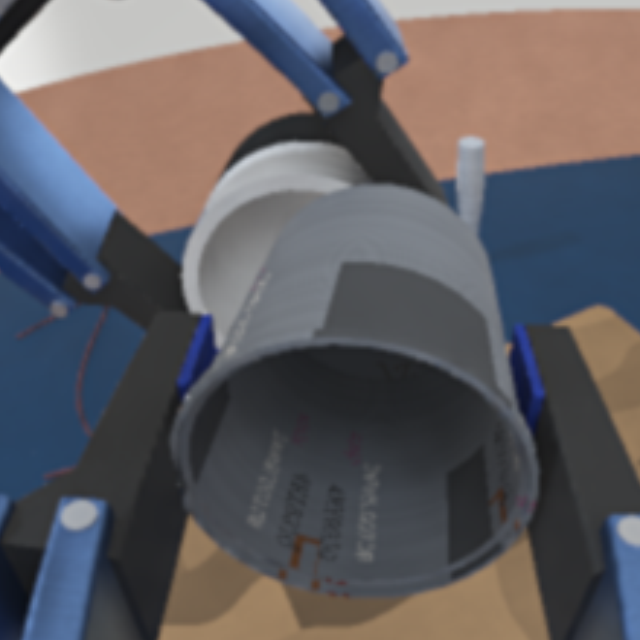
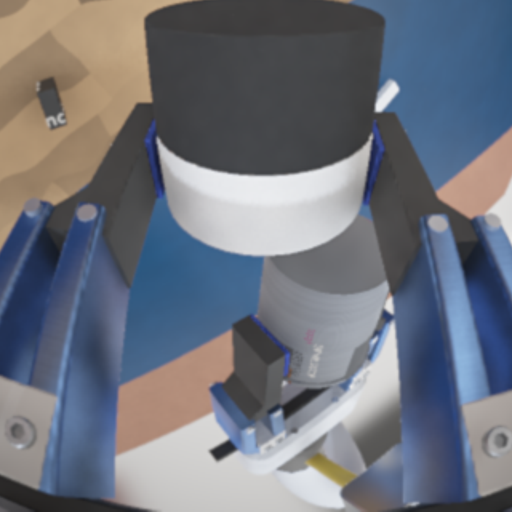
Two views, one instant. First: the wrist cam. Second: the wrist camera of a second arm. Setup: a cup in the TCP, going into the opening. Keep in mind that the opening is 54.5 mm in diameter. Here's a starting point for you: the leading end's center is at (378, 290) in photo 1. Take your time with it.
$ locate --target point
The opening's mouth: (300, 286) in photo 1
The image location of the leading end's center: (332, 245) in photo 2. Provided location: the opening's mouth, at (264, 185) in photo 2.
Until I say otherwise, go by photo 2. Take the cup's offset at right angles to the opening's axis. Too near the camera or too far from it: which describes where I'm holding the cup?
Too far from it.

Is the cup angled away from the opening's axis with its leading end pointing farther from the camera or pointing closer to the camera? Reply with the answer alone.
Farther
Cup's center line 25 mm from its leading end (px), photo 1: (368, 358)
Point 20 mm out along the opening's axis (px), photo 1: (293, 329)
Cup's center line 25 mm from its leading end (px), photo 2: (322, 290)
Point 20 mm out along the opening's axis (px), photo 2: (265, 230)
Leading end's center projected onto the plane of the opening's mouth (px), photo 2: (340, 185)
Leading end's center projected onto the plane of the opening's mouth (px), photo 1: (376, 234)
